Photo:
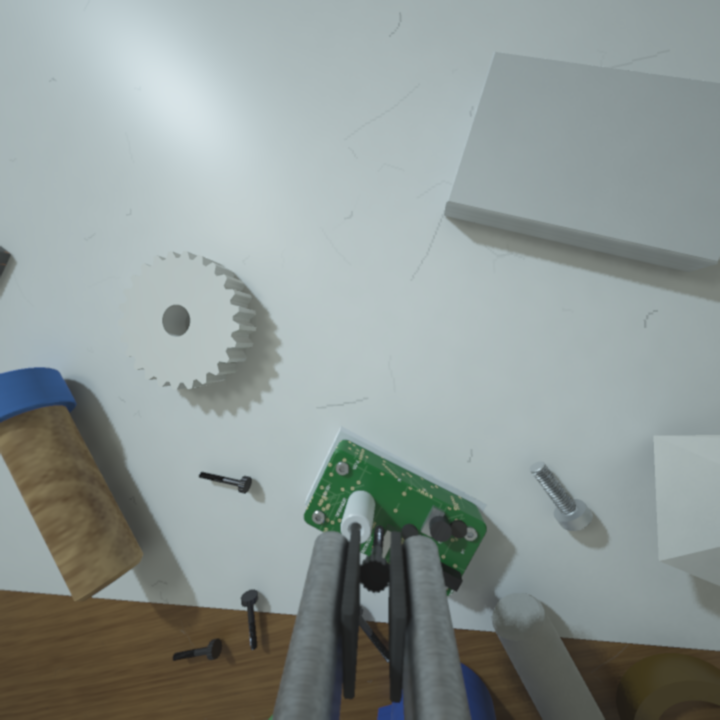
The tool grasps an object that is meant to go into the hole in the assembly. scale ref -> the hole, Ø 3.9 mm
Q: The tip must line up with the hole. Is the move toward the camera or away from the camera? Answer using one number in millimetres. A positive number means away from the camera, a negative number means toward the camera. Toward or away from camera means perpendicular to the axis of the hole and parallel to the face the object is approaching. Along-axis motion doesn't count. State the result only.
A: 4

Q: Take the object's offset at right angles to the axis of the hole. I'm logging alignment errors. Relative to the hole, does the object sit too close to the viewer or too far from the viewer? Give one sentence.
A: It sits too close to the viewer.

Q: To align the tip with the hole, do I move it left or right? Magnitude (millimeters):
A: left, 7 mm

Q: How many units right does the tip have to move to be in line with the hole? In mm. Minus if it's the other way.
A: -7

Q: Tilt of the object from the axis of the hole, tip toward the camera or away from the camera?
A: away
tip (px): [379, 530]
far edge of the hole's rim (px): [355, 535]
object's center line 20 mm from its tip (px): [375, 568]
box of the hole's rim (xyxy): [349, 523, 362, 535]
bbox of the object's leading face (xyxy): [374, 524, 384, 535]
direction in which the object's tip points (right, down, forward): [0.10, 0.09, 0.99]
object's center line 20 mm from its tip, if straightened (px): [374, 581]
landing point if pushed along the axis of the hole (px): [380, 523]
